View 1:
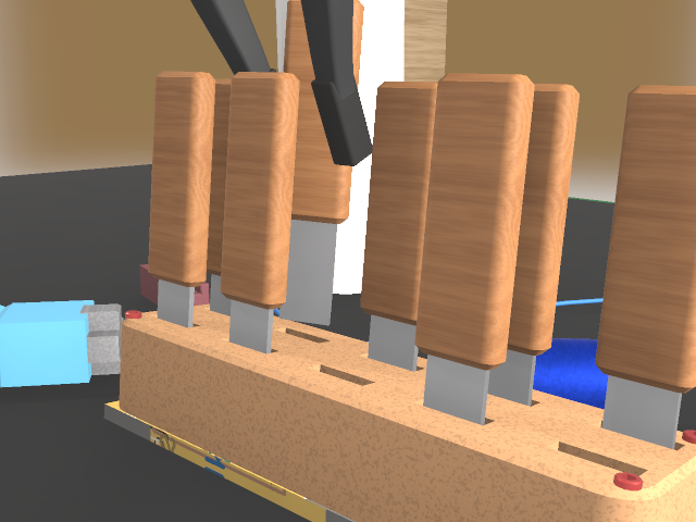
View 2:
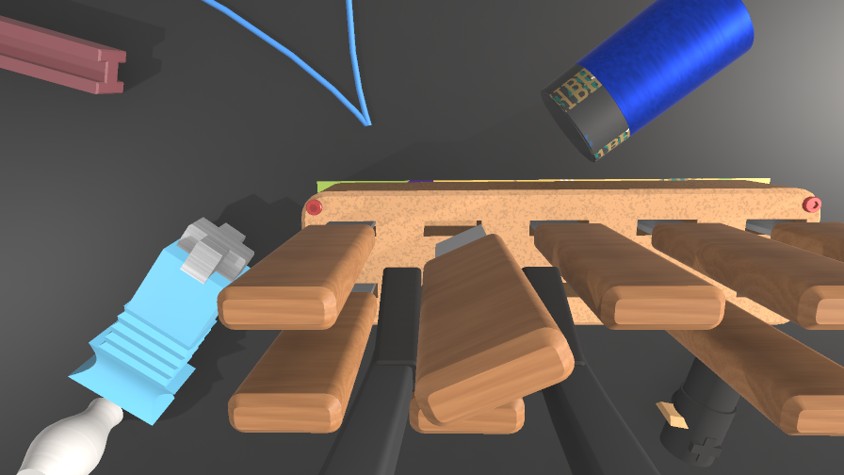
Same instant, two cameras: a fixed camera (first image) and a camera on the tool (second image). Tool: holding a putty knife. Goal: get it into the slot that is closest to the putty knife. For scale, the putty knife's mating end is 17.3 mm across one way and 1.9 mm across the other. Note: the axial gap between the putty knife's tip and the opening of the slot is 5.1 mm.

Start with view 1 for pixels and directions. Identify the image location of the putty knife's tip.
[304, 321]
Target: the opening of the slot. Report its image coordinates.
[301, 335]
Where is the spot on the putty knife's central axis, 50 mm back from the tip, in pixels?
[314, 169]
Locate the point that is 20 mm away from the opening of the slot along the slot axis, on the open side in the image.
[305, 275]
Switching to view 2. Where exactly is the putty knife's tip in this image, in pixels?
[458, 235]
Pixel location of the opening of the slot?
[452, 228]
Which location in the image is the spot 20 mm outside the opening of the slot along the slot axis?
[454, 240]
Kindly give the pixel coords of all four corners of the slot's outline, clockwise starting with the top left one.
[423, 220], [481, 220], [481, 236], [423, 236]
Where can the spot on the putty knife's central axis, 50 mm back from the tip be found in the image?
[469, 277]
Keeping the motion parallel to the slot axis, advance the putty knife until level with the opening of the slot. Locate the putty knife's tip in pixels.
[458, 232]
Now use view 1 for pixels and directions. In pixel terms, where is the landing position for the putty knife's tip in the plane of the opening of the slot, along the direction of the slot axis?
[303, 337]
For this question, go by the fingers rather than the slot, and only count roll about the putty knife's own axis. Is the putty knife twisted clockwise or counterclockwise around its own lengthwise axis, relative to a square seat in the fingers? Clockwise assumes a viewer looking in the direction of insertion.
Counterclockwise
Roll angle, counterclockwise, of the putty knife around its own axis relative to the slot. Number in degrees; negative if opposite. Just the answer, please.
24
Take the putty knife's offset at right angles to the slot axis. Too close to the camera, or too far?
Too close.
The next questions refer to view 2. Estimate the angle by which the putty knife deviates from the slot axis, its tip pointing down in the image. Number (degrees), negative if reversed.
0
